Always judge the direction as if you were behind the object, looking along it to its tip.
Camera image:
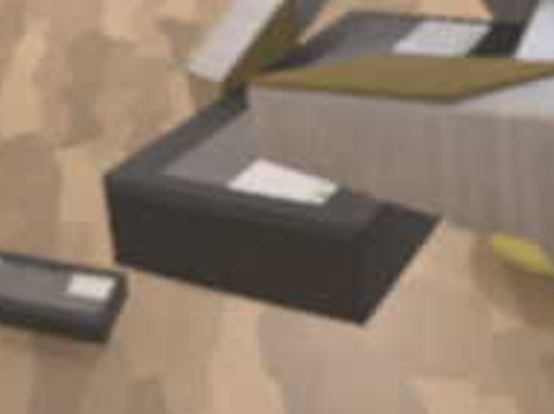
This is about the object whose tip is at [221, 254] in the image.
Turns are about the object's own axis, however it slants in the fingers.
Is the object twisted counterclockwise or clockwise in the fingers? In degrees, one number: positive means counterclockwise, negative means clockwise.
-12.3
